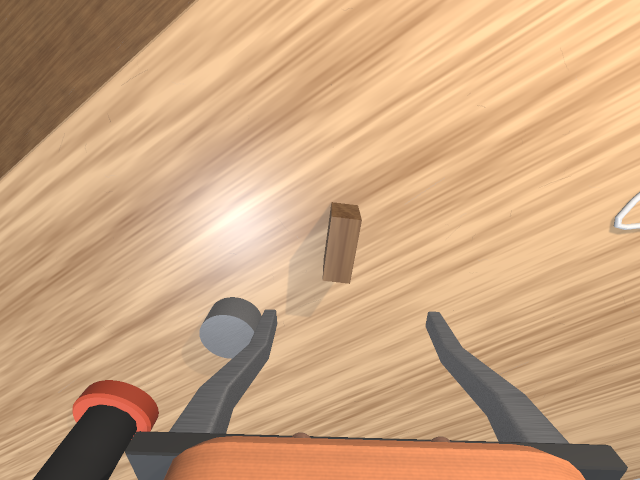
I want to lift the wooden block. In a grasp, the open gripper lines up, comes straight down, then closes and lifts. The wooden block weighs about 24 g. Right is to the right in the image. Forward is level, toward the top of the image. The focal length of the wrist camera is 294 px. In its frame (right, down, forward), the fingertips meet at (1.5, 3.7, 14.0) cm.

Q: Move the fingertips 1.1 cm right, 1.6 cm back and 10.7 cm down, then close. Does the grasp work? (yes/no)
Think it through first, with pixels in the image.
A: Open fingertips: (312, 248) and (398, 248)
Their height above the table: 1.2 cm
Way in: clear.
The fingers overlap it by 2.2 cm from their tips.
Width at the pads: 2.2 cm
Once gripped, the pads press on it about 5° from head-on.
Weight: about 24 g
Center of mass: (340, 242), 0.8 cm horizontally from the middle of where it's gripped
The pads can hold that.
Answer: yes

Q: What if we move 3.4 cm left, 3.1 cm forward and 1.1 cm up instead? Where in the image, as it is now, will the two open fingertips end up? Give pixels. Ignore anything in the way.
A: (184, 272) and (359, 274)
